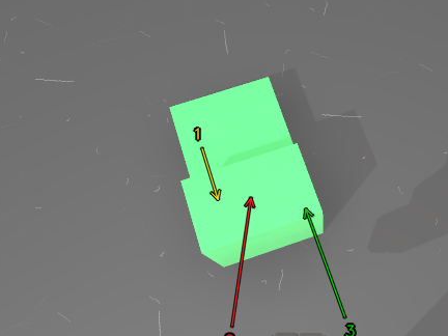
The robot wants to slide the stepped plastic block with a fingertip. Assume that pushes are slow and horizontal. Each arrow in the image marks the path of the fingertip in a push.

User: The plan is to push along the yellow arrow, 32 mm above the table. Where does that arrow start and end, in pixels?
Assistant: From (202, 148) to (217, 199)

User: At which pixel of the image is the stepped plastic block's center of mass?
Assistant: (249, 180)

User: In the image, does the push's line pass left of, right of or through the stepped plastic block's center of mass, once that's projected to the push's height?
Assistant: Left of it

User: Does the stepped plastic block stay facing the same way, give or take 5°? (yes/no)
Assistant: no
